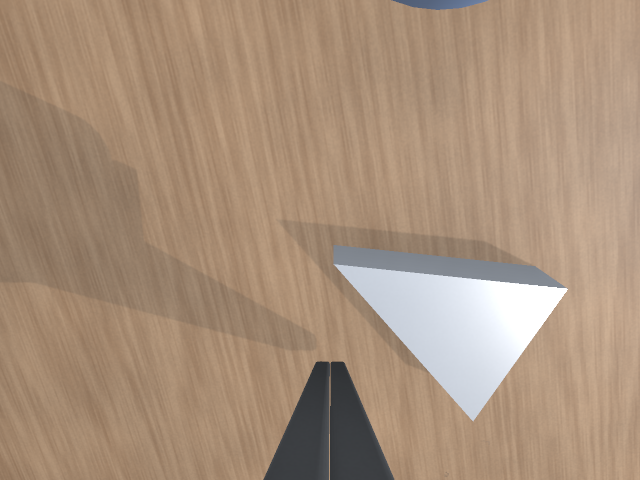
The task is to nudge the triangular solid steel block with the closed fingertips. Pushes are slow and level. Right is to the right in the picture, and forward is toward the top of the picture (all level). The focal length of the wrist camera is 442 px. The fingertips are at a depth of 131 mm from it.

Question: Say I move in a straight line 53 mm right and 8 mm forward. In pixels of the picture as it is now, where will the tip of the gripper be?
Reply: (514, 346)

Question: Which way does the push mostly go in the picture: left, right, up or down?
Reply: right

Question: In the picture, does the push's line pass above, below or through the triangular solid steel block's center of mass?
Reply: Below it

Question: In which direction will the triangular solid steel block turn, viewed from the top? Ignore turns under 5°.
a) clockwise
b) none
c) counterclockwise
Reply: c
